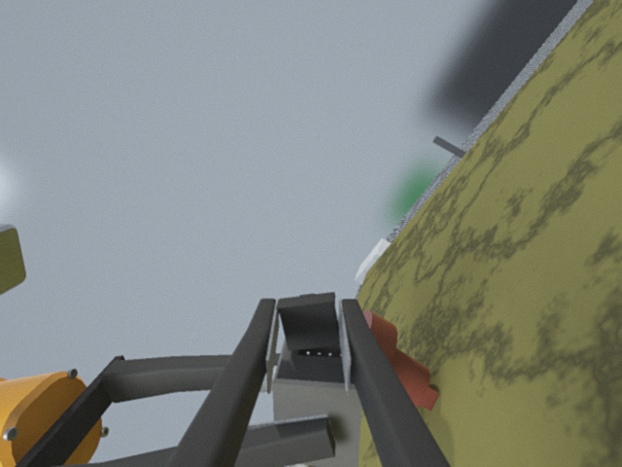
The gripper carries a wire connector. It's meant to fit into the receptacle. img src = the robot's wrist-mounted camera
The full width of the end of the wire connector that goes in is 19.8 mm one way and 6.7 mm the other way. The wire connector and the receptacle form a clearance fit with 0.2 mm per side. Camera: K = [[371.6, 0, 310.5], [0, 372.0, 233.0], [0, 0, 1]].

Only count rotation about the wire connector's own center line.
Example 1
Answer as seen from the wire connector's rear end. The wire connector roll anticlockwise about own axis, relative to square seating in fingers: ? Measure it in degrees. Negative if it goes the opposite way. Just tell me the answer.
-6
